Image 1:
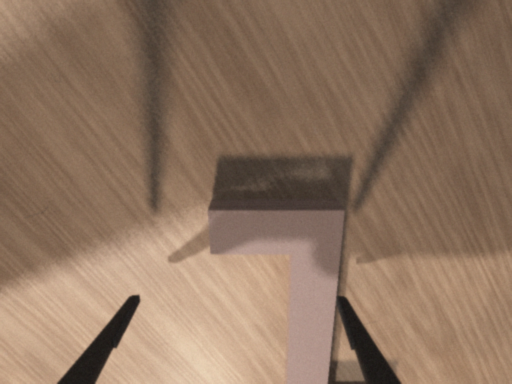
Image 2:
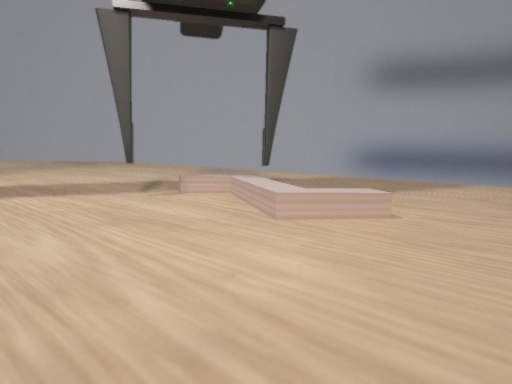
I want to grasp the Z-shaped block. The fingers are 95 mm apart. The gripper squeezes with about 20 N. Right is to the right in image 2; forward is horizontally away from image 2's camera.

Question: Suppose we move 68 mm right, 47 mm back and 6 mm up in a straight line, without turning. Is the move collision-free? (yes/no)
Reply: yes
